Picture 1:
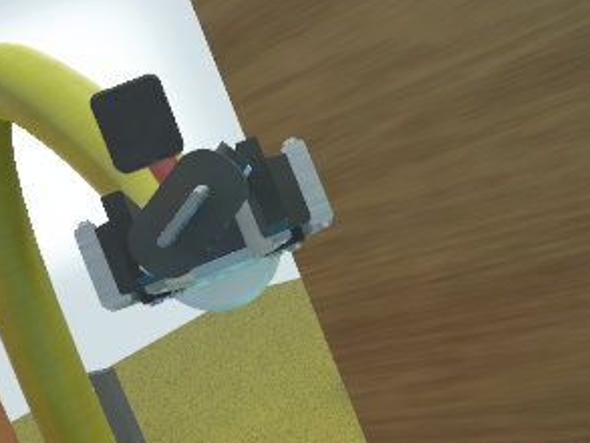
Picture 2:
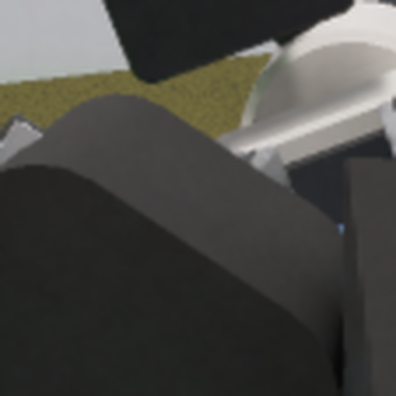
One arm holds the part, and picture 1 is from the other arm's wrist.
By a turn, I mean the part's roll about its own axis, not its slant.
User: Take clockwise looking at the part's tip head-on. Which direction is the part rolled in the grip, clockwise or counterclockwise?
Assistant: counterclockwise
